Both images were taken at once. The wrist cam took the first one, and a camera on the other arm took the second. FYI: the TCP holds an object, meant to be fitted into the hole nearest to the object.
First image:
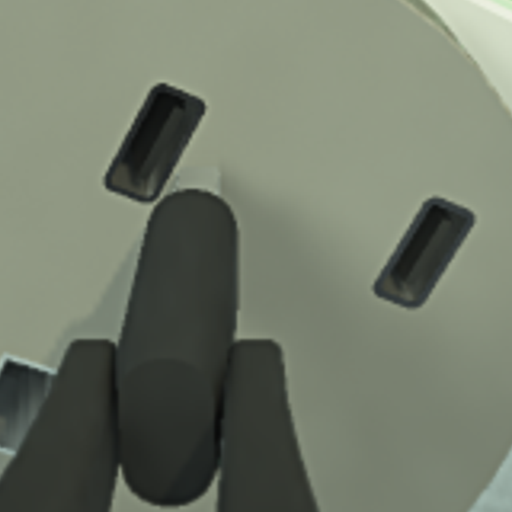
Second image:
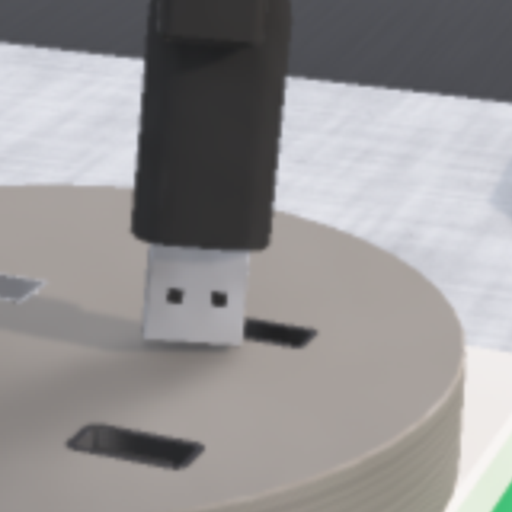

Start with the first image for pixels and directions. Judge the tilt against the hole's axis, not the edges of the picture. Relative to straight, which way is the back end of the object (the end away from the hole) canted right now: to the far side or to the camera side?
Camera side
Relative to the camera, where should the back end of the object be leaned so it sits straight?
Away from the camera
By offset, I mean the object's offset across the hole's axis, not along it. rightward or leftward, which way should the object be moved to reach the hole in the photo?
leftward
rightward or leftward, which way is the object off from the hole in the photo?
rightward
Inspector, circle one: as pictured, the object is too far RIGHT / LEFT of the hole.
Right
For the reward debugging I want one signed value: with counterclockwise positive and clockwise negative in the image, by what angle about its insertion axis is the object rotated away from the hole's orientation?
28.2°
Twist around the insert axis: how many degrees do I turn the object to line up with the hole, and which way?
28.2°, clockwise
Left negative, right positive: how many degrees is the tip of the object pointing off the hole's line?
9.1°
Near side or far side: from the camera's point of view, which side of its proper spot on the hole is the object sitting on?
Far side
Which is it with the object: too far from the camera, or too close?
Too far from the camera, 9.6 mm.
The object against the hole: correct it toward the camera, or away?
toward the camera
